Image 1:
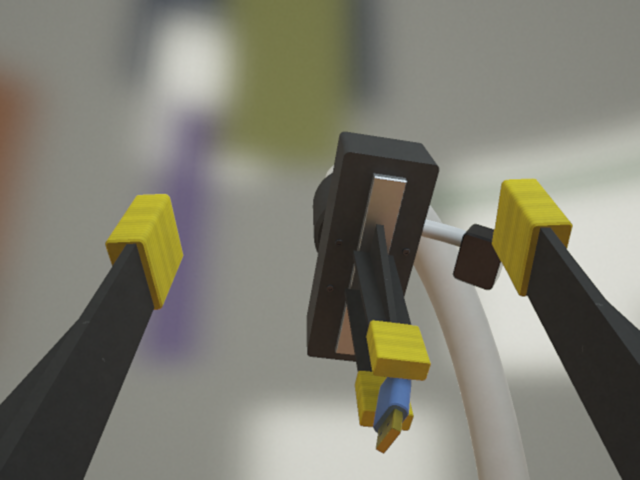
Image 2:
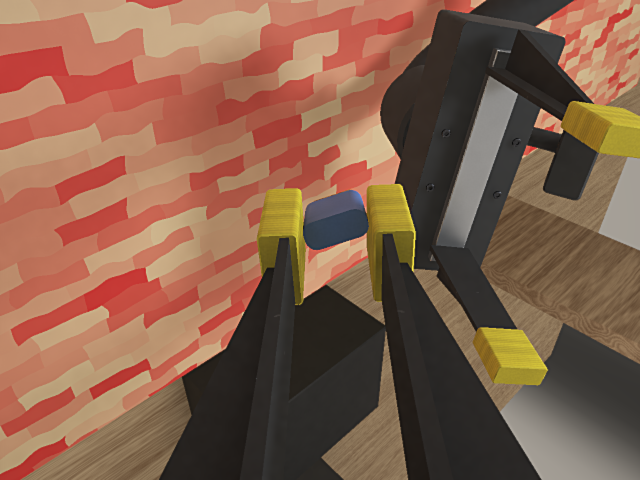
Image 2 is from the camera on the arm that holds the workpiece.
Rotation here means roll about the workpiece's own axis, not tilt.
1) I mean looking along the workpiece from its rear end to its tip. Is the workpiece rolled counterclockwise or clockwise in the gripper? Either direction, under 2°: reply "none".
Counterclockwise
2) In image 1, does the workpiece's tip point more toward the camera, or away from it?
Toward
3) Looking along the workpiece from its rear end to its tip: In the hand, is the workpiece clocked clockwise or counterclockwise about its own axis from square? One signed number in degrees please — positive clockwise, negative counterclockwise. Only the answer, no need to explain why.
-16
